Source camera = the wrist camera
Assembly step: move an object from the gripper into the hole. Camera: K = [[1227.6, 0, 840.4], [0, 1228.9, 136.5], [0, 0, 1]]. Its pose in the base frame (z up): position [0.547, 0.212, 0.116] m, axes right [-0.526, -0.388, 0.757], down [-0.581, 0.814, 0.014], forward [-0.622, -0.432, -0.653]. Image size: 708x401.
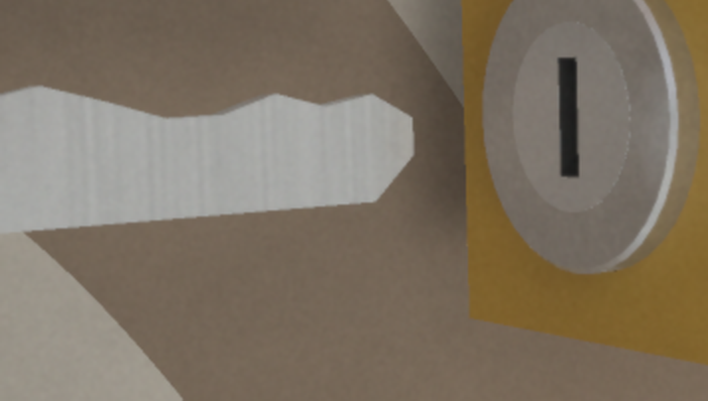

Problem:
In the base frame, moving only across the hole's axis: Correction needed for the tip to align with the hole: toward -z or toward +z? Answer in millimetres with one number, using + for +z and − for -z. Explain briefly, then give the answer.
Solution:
Move toward the bottom of the picture ≈ -1.0 mm, along [-0.61, 0.79, 0.03]
Move away from the viewer ≈ -2.6 mm, along [-0.02, 0.02, -1.00]
z: -1.0 × 0.03 + -2.6 × -1.0 = 2.6 mm
=> 2.6
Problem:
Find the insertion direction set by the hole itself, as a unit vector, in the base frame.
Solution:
[-0.79, -0.61, 0.00]
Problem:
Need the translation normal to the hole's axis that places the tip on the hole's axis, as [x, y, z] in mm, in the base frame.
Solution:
[0.6, -0.8, 2.6]
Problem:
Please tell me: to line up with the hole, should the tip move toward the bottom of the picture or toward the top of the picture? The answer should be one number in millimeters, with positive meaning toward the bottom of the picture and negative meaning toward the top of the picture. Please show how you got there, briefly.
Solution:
Tip at (406, 136), hole at (568, 117)
Gap along the axis ≈ 12.4 mm
Pushed straight in, it lands at (549, 130)
Its miss has a component of 12.4 px toward the bottom of the picture
Scale that way ≈ 12.69 px/mm
Offset = 12.4 / 12.69 = 1.0 mm
=> -1.0
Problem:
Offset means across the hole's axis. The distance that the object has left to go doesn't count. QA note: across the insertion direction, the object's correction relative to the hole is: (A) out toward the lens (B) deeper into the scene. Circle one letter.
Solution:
A
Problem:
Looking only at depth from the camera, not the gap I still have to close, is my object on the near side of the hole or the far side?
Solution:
It's on the far side.
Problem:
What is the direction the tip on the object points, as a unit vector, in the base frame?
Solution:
[-0.79, -0.61, 0.00]
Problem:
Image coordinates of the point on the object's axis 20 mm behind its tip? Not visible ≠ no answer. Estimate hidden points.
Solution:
(97, 149)
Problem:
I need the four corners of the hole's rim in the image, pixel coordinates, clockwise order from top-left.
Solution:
(558, 57), (577, 56), (579, 177), (560, 176)
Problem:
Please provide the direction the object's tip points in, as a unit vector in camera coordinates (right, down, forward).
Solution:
[0.65, -0.04, 0.76]
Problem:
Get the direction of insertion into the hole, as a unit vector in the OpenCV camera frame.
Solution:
[0.65, -0.04, 0.76]
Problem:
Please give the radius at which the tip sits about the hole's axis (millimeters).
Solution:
2.8 mm
